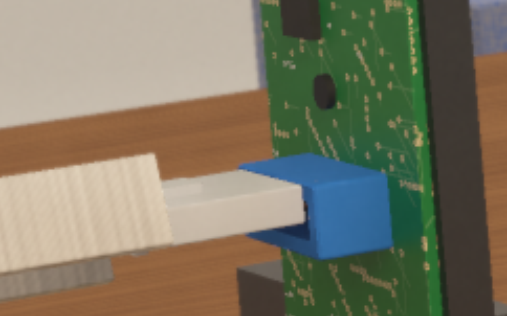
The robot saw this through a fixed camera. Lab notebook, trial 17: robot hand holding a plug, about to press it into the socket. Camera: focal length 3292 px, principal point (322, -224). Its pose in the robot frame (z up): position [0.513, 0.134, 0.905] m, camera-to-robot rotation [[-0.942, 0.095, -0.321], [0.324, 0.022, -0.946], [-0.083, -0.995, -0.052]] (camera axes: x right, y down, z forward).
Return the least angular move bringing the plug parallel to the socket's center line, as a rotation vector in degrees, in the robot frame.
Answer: [0, 0, 0]
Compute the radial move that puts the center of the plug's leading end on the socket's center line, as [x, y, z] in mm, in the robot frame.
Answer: [0.0, 0.0, -2.4]
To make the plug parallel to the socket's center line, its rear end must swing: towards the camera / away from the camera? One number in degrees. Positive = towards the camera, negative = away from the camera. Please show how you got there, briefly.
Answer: Leading end at (273, 195)
10 mm back along its center line: (210, 206)
If it were straight, that would be at (210, 206)
The difference has a component of 0.1 px away from the camera
At about 2.69 px/mm, that's 0.1 / 2.69 = 0.0 mm
Its rear end leans asin(0.0 / 10) = 0° that way
=> 0
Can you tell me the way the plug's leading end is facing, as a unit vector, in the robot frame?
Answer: [-0.99, -0.12, 0.00]
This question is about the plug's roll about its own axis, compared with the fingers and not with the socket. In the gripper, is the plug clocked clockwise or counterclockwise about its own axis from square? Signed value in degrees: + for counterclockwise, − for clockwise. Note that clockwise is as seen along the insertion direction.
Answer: -19
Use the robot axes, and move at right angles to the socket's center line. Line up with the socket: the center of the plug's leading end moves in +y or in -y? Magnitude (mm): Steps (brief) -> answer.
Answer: Move down in the image ≈ 2.4 mm, along [-0.02, 0.19, -0.98]
Move away from the camera ≈ 0.5 mm, along [0.12, -0.97, -0.19]
y: 2.4 × 0.19 + 0.5 × -0.97 = 0.0 mm
=> 0.0 mm
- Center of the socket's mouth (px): (277, 211)
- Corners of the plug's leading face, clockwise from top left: (241, 168), (302, 185), (306, 223), (245, 205)
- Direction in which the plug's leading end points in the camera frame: [0.90, -0.10, 0.43]
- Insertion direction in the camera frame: [0.90, -0.10, 0.43]
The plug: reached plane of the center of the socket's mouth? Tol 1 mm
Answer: Yes
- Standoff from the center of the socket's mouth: 0.4 mm
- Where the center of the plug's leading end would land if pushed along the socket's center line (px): (275, 195)
